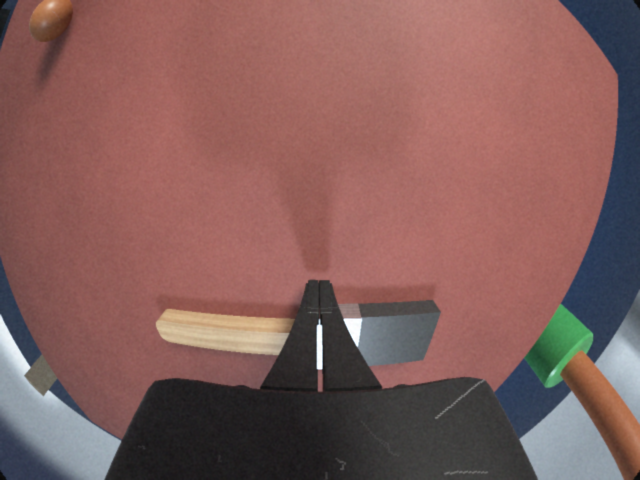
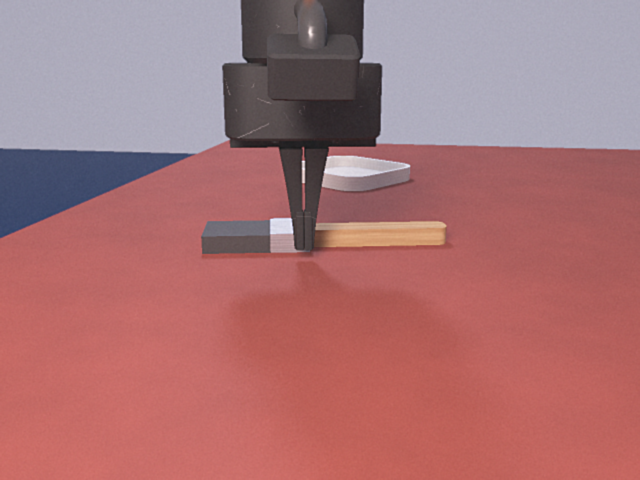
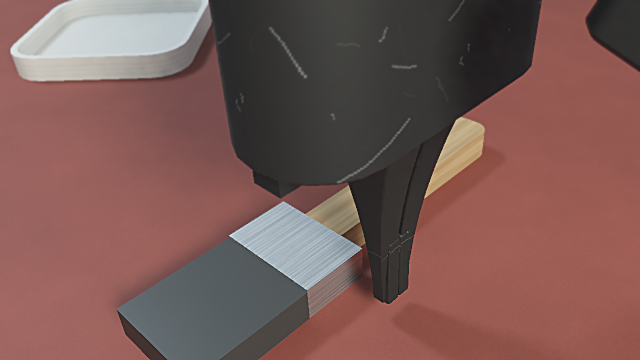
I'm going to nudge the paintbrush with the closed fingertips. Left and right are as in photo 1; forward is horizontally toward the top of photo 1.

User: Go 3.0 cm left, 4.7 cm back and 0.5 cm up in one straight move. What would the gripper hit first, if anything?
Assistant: The paintbrush
